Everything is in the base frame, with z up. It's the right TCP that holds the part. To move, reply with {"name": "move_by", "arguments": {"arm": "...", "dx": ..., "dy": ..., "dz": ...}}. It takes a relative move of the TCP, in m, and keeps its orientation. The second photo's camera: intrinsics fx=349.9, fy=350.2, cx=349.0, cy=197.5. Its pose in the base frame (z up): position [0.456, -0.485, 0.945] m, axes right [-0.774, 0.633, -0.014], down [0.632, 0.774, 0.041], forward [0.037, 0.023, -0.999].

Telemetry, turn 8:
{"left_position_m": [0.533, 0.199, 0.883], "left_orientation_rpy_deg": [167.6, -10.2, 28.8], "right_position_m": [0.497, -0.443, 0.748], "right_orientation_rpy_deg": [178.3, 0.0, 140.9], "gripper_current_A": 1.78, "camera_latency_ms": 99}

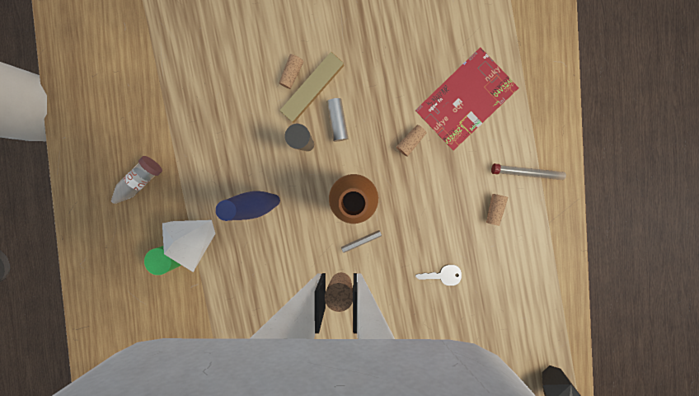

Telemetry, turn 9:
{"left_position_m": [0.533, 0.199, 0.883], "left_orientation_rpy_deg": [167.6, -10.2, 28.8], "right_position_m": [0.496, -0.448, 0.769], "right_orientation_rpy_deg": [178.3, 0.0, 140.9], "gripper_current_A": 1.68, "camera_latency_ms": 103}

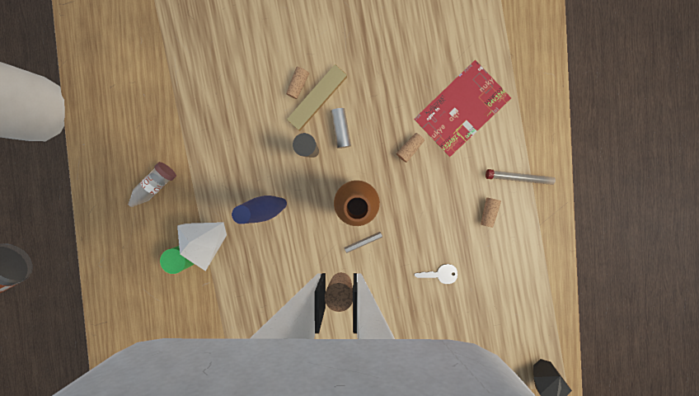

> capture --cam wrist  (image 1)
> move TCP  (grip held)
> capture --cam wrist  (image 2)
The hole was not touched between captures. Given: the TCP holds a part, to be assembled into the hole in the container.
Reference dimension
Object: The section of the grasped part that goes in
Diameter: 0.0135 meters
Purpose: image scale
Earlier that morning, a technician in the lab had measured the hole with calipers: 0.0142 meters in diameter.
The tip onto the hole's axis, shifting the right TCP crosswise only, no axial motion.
{"name": "move_by", "arguments": {"arm": "right", "dx": -0.033, "dy": -0.026, "dz": 0.000}}
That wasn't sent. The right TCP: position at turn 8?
[0.497, -0.443, 0.748]
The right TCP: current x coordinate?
0.496 m
